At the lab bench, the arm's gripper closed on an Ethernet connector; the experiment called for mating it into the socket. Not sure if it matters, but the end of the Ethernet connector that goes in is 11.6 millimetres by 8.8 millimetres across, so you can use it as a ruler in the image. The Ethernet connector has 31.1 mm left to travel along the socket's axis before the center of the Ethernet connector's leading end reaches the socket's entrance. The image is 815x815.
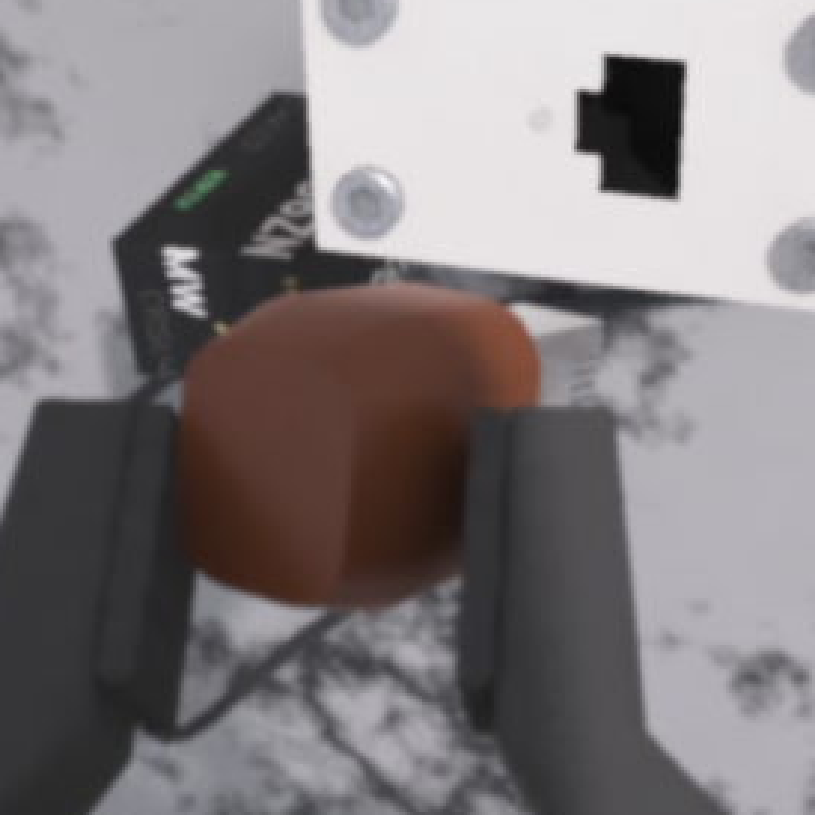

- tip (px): (554, 392)
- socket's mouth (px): (641, 128)
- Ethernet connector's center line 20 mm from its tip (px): (396, 436)
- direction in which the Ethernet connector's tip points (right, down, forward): [0.42, -0.18, 0.89]
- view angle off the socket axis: 21°
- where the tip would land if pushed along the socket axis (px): (646, 238)
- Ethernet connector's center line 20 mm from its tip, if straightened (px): (469, 534)
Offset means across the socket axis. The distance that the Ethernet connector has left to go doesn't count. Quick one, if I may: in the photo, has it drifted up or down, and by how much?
Down, 10 mm
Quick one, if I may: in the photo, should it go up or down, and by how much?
Up, 10 mm
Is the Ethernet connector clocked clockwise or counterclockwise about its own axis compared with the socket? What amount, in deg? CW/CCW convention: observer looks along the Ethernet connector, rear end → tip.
0°
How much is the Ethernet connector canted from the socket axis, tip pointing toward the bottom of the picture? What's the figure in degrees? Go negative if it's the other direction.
+16
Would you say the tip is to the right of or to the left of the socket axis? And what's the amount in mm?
0 mm
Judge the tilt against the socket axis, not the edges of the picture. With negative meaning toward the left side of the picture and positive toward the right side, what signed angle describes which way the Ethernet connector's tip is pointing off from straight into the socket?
+14°
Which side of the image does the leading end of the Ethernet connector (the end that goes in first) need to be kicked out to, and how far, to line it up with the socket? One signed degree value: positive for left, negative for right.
14°
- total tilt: 21°
